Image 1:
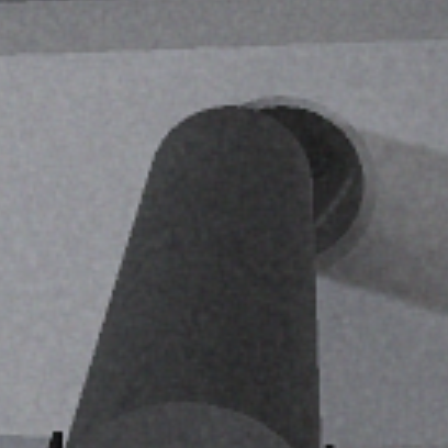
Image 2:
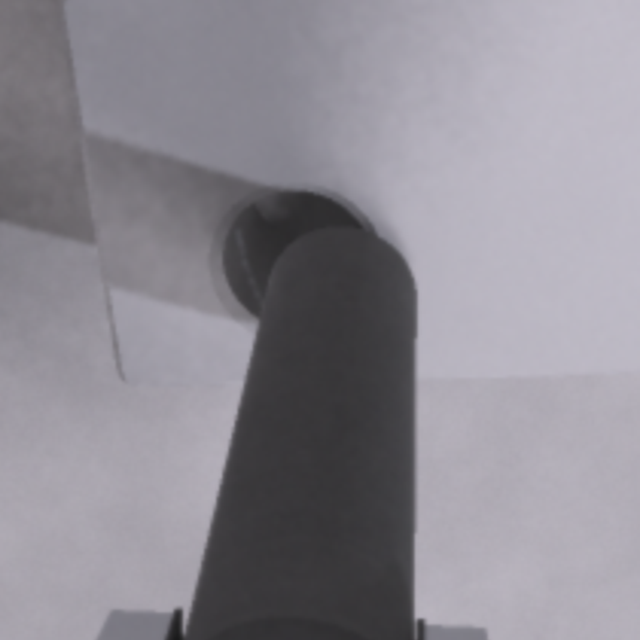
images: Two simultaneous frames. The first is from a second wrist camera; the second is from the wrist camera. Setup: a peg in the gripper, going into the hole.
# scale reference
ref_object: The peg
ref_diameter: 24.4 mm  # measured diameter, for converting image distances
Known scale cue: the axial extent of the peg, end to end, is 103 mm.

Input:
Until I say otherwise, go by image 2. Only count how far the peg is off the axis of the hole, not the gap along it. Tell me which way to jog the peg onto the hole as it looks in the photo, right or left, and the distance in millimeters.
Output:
Left, 8.0 millimeters

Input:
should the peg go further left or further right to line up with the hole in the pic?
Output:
further left

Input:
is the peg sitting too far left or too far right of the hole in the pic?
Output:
too far right

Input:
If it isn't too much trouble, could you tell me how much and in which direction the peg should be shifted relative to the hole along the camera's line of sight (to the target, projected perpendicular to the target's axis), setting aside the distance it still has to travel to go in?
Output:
1.1 mm toward the camera
